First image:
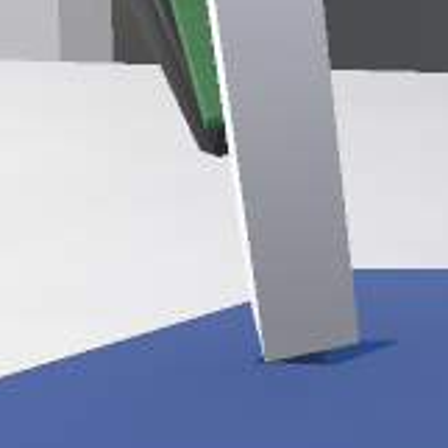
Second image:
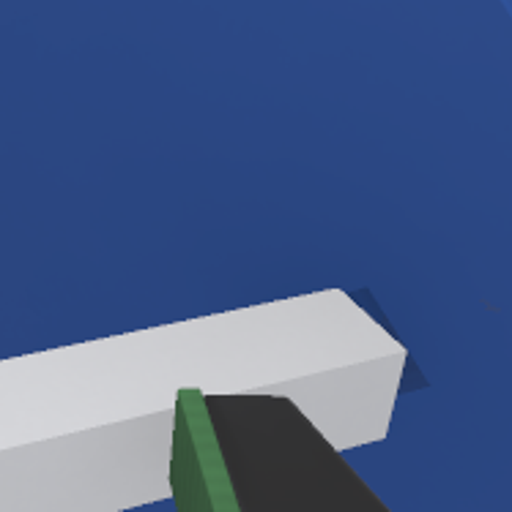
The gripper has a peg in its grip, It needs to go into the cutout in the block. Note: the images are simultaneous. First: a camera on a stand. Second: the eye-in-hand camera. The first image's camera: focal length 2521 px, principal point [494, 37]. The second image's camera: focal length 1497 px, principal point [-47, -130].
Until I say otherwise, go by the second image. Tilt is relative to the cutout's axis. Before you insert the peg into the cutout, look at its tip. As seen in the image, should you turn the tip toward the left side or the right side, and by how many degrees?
The left side, 35 degrees
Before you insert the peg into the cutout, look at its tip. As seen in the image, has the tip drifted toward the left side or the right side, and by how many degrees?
The right side, 35 degrees
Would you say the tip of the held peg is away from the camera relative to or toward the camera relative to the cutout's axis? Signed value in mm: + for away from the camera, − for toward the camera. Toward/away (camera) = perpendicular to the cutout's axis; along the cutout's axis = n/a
-1.9
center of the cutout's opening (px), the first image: [328, 351]
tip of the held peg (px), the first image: [304, 321]
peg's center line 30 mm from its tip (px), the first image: [271, 59]
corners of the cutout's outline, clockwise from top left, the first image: [252, 361], [322, 338], [403, 341], [334, 365]
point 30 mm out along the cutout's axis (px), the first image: [288, 13]
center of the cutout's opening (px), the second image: [350, 351]
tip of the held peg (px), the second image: [363, 361]
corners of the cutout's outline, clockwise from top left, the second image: [273, 317], [367, 286], [430, 386], [333, 412]
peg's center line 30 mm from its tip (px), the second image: [37, 440]
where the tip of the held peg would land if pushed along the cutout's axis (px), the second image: [373, 343]
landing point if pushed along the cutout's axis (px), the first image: [307, 350]
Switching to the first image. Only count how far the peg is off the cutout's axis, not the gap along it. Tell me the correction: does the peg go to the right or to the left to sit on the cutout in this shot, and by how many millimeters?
To the right, 1.8 millimeters
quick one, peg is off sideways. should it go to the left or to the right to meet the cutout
to the right
